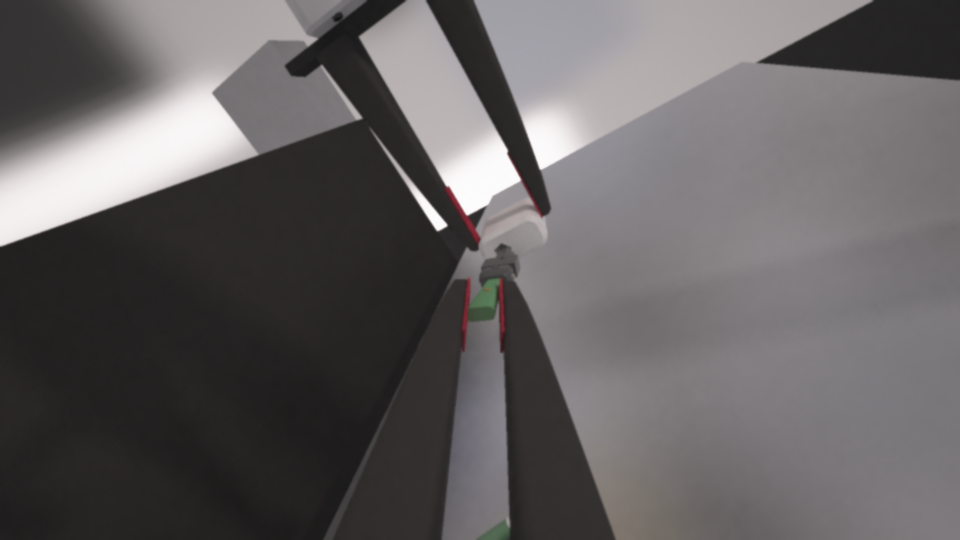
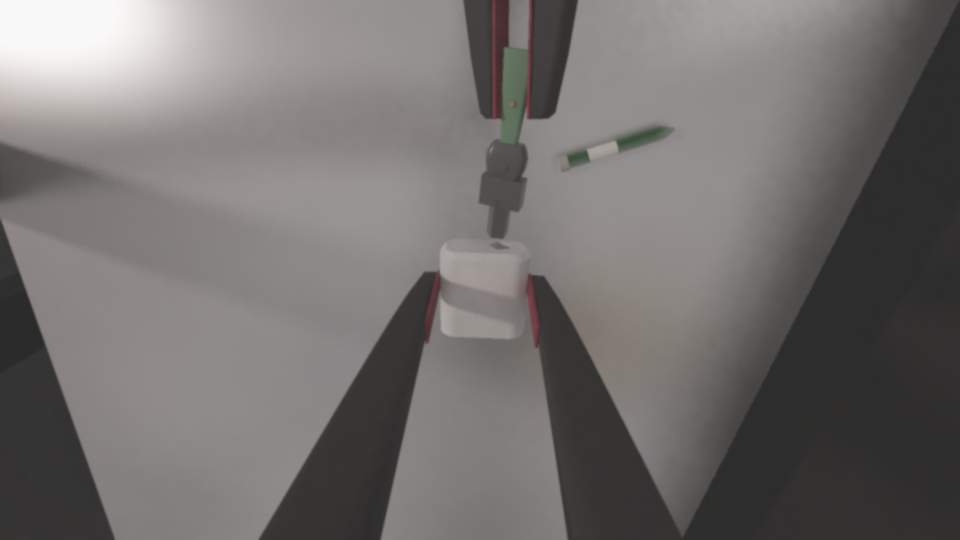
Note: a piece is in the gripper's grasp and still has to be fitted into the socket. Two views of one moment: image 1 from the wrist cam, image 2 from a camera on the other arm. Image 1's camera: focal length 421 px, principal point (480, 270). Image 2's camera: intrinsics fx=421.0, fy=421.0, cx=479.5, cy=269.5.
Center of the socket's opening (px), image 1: (503, 251)
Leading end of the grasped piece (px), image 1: (506, 254)
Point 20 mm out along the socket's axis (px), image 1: (501, 267)
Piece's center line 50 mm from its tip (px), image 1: (488, 295)
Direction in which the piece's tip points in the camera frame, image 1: [0.21, -0.36, 0.91]
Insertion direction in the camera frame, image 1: [0.09, -0.41, 0.91]
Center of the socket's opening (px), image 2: (500, 245)
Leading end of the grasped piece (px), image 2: (496, 234)
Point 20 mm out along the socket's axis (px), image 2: (503, 196)
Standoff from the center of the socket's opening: 4 mm
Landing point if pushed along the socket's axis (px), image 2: (496, 244)
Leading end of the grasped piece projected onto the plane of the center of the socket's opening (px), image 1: (507, 251)

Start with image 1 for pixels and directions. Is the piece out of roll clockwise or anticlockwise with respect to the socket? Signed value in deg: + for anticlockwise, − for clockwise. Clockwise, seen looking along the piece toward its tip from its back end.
-18

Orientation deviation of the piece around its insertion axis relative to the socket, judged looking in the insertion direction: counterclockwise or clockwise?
clockwise

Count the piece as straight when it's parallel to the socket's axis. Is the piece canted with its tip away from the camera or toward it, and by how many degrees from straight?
Tip away from the camera, 2°

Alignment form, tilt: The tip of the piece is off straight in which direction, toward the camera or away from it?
The tip is off straight by 2° away from the camera.

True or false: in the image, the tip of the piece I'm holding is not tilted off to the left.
True

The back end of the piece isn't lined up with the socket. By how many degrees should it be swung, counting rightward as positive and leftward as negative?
+7°

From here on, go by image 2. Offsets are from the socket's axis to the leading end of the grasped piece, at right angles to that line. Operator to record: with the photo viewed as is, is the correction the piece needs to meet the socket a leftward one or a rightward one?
Rightward

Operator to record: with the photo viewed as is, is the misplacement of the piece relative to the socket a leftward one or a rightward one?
Leftward

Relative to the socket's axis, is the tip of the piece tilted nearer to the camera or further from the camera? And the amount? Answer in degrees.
Further, 6°

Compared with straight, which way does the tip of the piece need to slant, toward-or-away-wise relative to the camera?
Toward the camera
